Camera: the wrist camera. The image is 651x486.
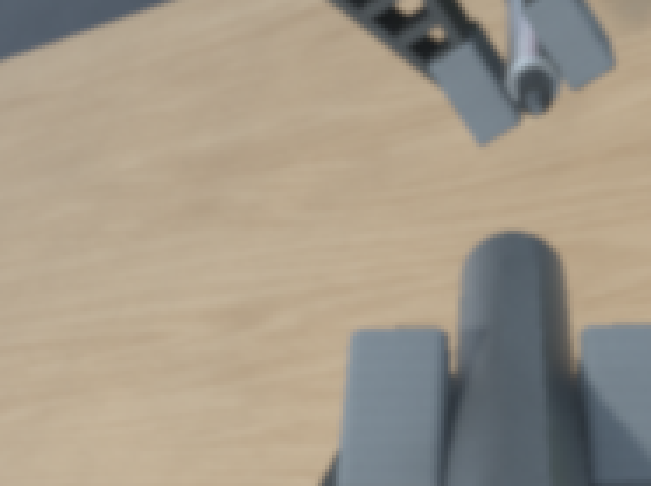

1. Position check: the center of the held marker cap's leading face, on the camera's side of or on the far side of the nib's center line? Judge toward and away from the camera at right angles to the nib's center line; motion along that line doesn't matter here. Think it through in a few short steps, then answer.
Leading end at [513, 278], nib at [536, 110]
Gap along the axis ≈ 62.3 mm
Pushed straight on, it lands at [510, 100]
Its miss has a component of 11.4 px towards the camera
Scale that way ≈ 6.31 px/mm
Offset = 11.4 / 6.31 = 1.8 mm
Answer: Camera's side
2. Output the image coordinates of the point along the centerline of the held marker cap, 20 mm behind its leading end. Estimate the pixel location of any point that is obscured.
[515, 373]
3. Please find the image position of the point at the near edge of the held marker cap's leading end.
[510, 229]
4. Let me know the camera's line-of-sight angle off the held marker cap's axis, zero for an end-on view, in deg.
25°
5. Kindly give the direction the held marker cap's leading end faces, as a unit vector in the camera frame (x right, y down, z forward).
[0.01, -0.33, 0.94]
